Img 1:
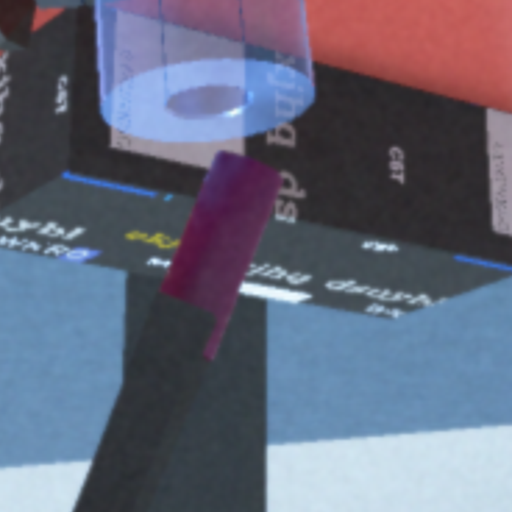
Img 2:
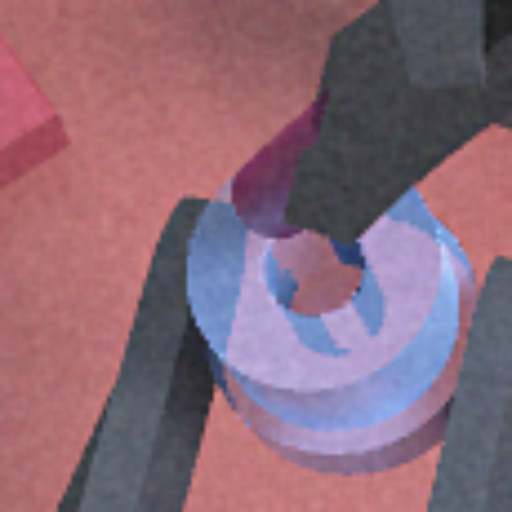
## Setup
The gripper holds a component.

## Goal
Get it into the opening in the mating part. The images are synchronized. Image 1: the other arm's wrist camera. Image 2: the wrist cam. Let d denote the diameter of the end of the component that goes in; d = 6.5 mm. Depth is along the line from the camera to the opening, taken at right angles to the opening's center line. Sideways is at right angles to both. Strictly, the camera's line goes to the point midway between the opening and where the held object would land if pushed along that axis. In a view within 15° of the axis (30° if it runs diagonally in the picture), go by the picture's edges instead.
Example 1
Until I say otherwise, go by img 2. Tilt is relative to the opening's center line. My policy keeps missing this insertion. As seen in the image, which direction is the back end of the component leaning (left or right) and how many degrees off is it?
Right, 26 degrees
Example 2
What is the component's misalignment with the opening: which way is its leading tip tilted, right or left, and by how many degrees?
Left, 26 degrees
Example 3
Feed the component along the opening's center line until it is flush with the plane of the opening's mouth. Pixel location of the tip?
(282, 216)
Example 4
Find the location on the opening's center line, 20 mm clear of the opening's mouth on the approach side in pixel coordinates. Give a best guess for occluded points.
(272, 190)
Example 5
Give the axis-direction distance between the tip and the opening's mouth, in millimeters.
5 mm
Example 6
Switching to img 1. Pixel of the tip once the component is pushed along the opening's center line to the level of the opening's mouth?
(245, 113)
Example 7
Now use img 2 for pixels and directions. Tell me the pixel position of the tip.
(272, 198)
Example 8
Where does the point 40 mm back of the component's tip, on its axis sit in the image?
(496, 8)
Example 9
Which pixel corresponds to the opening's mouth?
(313, 265)
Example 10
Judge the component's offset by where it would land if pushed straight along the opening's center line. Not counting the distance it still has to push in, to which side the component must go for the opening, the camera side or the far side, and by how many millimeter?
To the camera side, 5 mm.
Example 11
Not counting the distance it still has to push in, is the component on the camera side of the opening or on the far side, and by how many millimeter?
On the far side, 5 mm.
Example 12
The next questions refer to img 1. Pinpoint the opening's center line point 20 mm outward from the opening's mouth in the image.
(227, 327)
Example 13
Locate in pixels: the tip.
(250, 164)
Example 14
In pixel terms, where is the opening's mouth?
(208, 102)
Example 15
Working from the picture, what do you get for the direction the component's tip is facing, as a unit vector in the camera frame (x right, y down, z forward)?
[0.37, -0.88, 0.31]
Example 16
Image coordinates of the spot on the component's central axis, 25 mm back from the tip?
(140, 439)
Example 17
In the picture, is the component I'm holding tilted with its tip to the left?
No
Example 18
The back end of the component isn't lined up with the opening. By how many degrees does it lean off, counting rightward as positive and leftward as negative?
-27°
